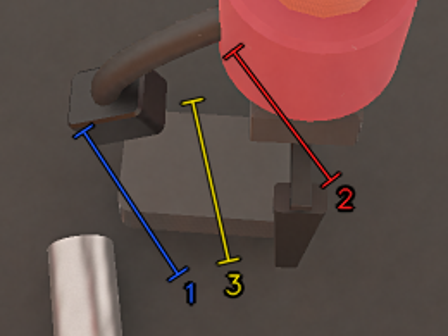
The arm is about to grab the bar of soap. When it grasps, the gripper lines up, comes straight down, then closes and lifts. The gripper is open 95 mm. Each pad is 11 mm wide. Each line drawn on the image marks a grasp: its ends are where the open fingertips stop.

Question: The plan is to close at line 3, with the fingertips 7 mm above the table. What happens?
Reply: It's held firmly, and lifts cleanly.
